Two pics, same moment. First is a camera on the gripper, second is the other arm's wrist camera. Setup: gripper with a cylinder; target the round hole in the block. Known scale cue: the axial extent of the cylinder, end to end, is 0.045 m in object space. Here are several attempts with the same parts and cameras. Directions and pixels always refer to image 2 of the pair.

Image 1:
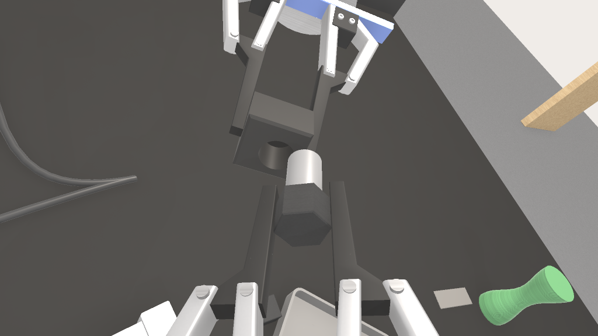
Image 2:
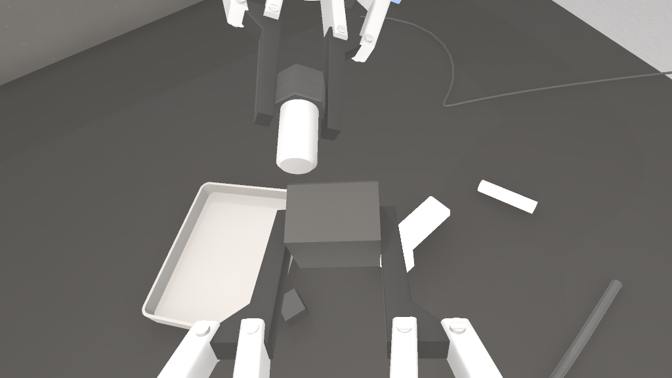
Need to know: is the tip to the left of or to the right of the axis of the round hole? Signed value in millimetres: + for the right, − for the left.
-13.7
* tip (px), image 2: (296, 166)
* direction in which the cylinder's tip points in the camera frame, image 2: [0.00, 0.90, -0.44]

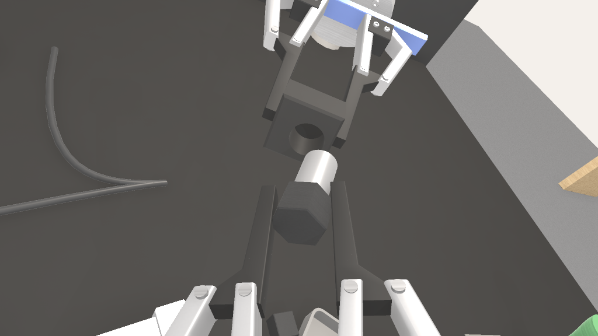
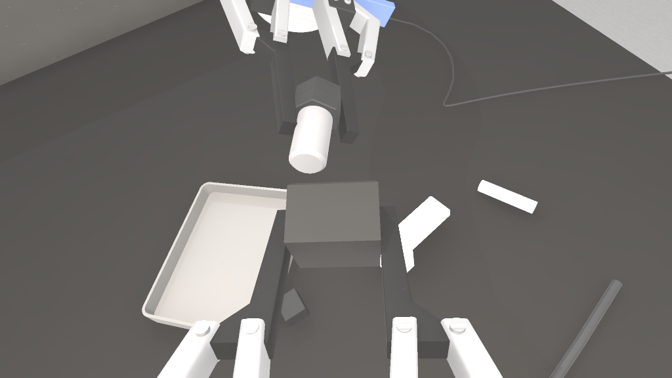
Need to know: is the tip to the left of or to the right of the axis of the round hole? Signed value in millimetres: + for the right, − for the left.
-9.6
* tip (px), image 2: (307, 163)
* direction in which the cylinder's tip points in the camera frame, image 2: [-0.10, 0.81, -0.57]

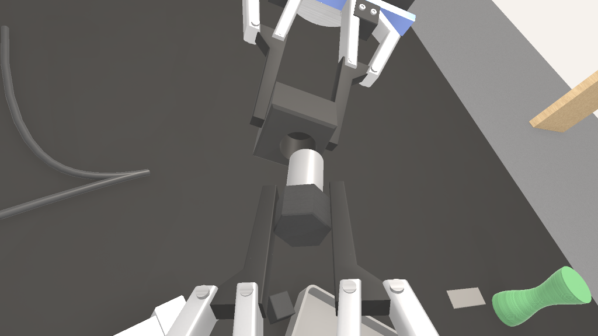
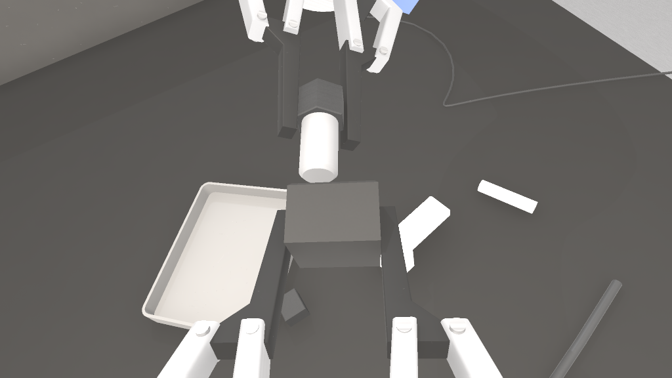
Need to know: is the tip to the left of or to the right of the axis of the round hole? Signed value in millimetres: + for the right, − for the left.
-4.5
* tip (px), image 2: (318, 176)
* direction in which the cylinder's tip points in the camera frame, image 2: [-0.01, 0.88, -0.47]
